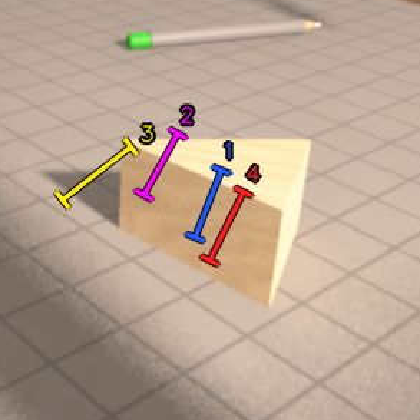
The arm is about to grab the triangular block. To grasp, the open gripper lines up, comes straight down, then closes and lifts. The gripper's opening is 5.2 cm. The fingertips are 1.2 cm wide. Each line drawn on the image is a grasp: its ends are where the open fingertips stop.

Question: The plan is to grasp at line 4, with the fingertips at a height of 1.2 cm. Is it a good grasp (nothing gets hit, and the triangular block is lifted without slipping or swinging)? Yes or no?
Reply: Yes
